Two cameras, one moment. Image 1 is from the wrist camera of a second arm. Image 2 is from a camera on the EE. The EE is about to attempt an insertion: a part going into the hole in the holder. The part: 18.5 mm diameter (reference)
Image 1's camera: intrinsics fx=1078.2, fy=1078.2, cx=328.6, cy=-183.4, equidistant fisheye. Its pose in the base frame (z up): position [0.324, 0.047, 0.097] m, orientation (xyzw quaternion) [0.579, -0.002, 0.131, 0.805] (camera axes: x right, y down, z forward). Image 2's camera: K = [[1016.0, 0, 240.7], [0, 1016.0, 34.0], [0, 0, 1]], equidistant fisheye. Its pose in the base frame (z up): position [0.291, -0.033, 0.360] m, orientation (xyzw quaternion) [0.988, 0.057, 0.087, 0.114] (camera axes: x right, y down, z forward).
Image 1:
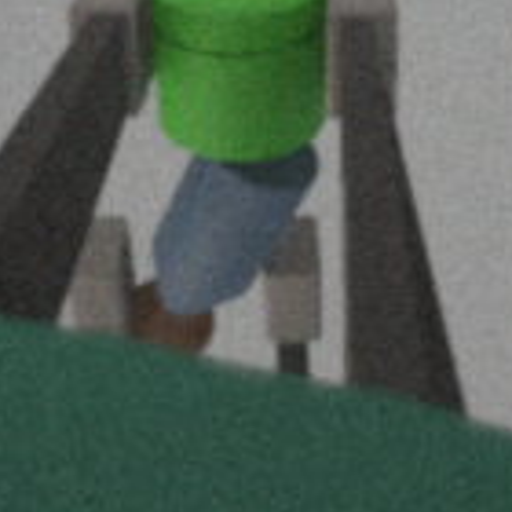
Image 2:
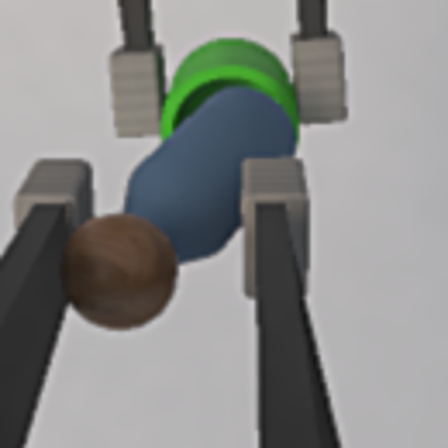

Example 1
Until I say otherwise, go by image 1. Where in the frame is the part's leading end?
(265,145)
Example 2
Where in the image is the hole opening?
(242,112)
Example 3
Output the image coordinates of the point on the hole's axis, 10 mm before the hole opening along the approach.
(244,165)
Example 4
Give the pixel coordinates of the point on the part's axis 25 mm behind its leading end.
(209,246)
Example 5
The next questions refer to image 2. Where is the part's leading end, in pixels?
(248,134)
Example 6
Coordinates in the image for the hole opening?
(229,133)
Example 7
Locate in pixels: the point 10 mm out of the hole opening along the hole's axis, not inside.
(228,151)
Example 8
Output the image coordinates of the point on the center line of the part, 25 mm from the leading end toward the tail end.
(186,200)
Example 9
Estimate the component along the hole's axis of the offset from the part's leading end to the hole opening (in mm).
5.2
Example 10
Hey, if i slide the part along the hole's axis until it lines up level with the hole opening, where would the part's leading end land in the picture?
(248,125)
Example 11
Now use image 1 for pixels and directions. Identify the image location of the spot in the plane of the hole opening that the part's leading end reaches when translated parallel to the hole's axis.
(264,117)
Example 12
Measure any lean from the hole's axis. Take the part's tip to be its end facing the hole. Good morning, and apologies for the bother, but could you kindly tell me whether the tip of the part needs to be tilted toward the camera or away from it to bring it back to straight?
Away
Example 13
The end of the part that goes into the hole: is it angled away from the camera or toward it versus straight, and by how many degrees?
Toward the camera, 8°
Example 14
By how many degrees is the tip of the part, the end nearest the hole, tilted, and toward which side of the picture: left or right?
22° to the right
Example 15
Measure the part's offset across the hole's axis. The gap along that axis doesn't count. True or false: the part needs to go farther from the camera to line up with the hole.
True
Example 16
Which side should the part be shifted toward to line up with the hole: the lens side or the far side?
the far side
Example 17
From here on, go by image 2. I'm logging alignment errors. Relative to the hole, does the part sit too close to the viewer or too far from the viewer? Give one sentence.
It sits too close to the viewer.
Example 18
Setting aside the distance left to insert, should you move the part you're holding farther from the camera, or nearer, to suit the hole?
Farther
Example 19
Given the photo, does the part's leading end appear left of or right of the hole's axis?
Right
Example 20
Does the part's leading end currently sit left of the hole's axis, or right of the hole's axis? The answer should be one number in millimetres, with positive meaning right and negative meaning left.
3.3
